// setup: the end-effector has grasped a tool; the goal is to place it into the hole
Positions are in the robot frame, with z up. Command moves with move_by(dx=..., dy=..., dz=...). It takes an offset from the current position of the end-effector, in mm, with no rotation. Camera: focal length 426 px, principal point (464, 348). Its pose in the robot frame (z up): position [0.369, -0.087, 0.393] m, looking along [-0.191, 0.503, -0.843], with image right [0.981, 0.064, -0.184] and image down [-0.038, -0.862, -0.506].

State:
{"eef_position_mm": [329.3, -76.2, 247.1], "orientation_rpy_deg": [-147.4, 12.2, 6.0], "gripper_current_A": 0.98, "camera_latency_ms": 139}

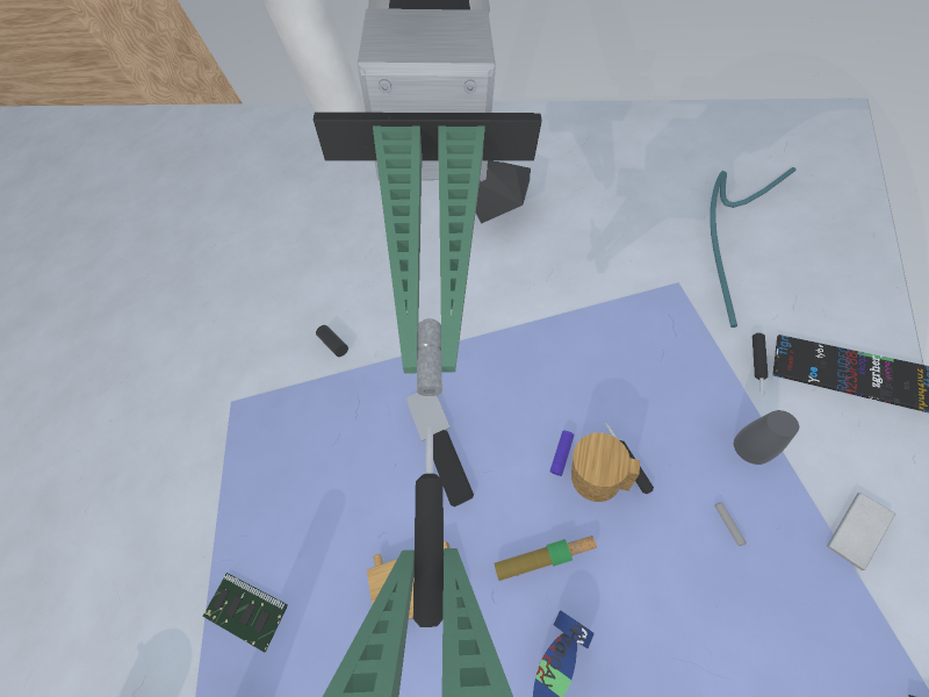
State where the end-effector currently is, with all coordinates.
[329.3, -76.2, 247.1]
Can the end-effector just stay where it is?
move_by(dx=0.0, dy=0.0, dz=0.0)
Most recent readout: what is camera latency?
139 ms
